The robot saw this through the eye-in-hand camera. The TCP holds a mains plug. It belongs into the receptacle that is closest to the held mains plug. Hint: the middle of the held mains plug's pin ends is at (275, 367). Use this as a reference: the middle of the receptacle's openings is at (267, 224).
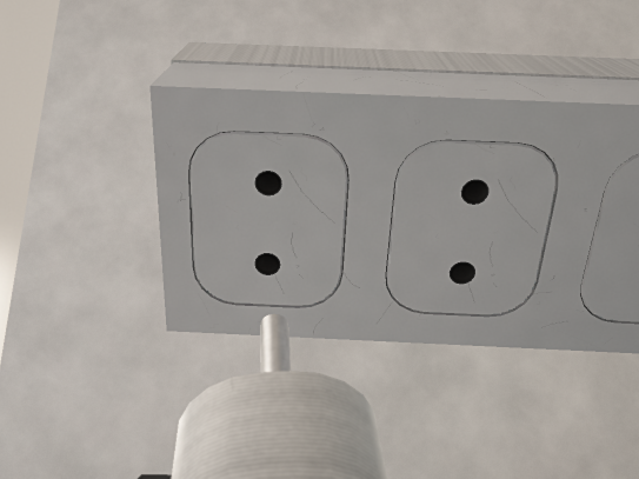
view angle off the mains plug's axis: 45 deg
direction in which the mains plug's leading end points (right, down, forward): [-0.06, -0.49, 0.87]
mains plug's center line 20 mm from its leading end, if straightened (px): (264, 463)
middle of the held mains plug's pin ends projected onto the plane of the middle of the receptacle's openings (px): (287, 259)

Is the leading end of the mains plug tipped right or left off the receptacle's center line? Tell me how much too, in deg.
left, 6 deg

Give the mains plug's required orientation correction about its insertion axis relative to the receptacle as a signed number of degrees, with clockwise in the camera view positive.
2°

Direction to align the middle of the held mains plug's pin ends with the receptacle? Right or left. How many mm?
left, 5 mm

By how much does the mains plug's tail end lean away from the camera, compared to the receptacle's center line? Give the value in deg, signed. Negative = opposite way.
5

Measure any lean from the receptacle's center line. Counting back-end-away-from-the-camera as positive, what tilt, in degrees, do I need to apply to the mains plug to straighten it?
-5 degrees

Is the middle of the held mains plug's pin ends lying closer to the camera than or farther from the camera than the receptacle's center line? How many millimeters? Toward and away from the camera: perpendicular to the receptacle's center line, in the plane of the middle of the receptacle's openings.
farther, 8 mm

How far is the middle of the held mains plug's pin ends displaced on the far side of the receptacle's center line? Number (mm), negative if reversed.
8
